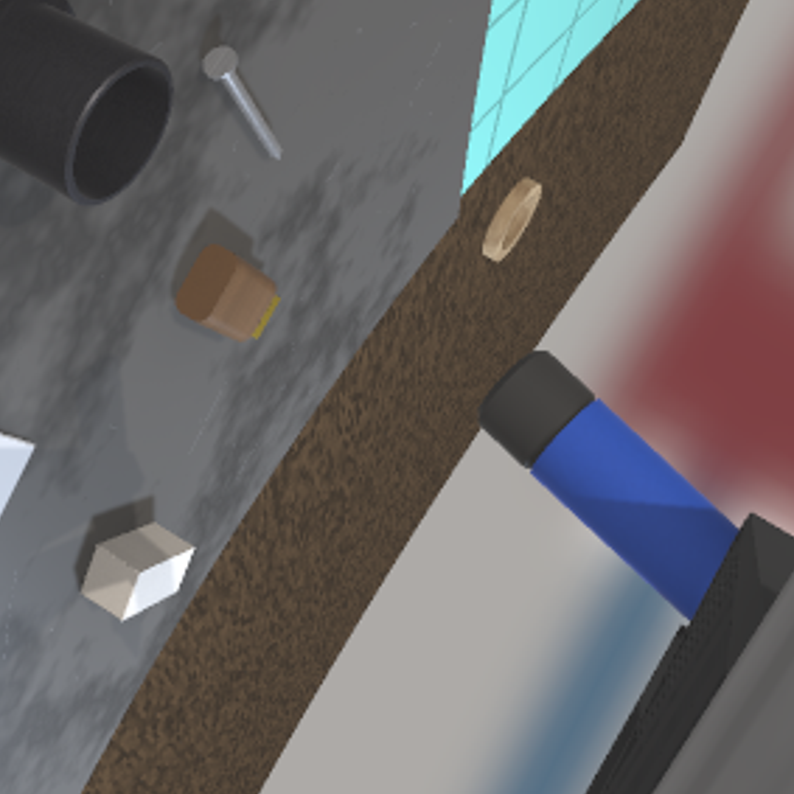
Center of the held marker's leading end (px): (507, 382)
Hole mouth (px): (122, 133)
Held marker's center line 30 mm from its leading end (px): (685, 548)
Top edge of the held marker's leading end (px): (536, 351)
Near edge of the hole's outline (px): (89, 114)
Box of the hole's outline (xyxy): [73, 66, 169, 199]
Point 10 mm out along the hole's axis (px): (175, 161)
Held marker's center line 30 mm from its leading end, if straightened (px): (717, 502)
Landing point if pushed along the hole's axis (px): (109, 160)
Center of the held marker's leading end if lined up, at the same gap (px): (523, 353)

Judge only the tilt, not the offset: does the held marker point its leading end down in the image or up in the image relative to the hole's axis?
Up

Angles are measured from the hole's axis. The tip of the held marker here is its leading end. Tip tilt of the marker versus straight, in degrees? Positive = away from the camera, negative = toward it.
+4°

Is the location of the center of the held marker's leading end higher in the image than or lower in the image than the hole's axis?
Lower
